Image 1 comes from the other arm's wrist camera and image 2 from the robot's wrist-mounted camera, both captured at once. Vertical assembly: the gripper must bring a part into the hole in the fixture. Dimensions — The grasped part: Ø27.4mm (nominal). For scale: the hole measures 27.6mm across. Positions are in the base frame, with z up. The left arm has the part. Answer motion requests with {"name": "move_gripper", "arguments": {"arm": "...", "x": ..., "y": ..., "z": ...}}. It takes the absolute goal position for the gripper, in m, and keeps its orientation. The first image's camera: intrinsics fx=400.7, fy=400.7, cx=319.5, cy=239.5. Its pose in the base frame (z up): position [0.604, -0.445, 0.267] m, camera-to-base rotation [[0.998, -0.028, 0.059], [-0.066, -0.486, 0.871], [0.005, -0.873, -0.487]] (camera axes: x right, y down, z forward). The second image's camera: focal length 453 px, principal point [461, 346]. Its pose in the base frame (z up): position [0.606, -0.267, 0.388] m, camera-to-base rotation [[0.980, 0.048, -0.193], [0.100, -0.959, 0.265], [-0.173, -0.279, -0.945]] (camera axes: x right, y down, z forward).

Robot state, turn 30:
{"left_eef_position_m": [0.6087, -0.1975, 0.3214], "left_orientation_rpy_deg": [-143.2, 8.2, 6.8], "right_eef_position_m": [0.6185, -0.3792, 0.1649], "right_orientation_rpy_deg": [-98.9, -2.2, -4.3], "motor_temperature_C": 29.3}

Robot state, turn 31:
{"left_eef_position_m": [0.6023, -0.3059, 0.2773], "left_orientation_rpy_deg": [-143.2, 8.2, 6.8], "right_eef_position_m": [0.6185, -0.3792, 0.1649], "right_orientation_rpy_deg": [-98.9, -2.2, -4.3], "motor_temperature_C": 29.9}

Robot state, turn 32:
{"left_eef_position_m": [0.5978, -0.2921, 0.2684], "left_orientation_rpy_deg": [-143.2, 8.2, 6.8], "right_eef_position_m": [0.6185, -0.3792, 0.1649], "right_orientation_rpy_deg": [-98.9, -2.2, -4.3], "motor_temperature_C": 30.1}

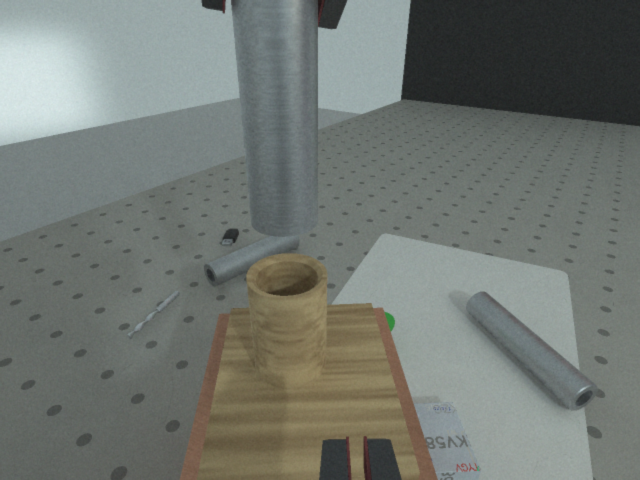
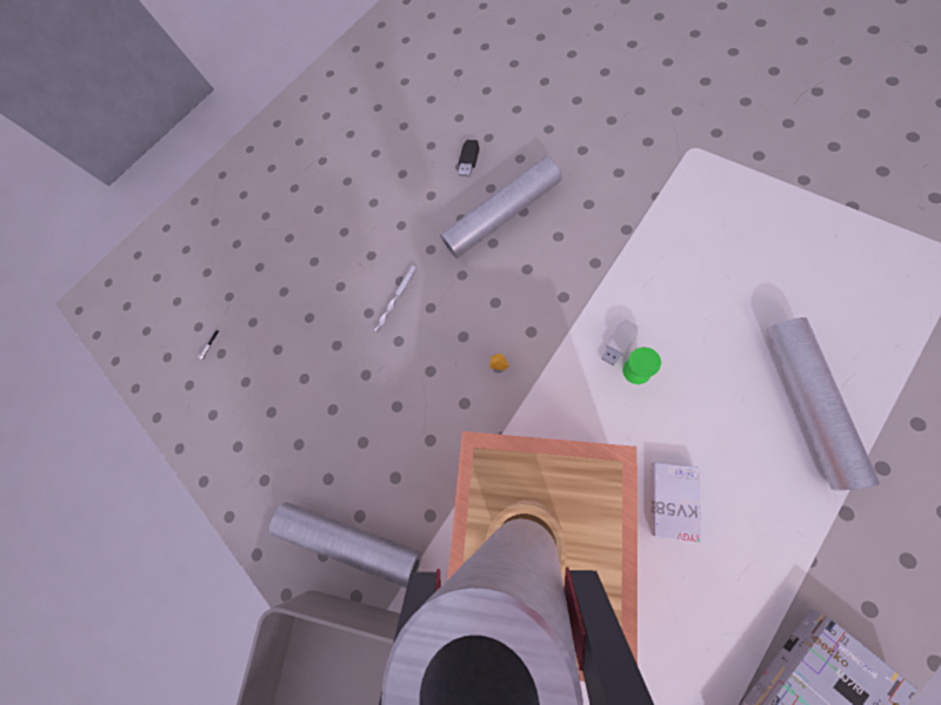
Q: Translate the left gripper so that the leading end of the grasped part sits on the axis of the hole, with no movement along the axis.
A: {"name": "move_gripper", "arguments": {"arm": "left", "x": 0.5978, "y": -0.2920, "z": 0.2684}}
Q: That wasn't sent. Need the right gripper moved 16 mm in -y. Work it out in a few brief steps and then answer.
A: Now at [0.6185, -0.3792, 0.1649]
Move by [0.0000, -0.0160, 0.0000]
x: 0.6185 + 0.0000 = 0.6185
y: -0.3792 - 0.0160 = -0.3952
z: 0.1649 + 0.0000 = 0.1649
Answer: {"name": "move_gripper", "arguments": {"arm": "right", "x": 0.6185, "y": -0.3952, "z": 0.1649}}
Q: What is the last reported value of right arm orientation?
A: [-98.9, -2.2, -4.3]
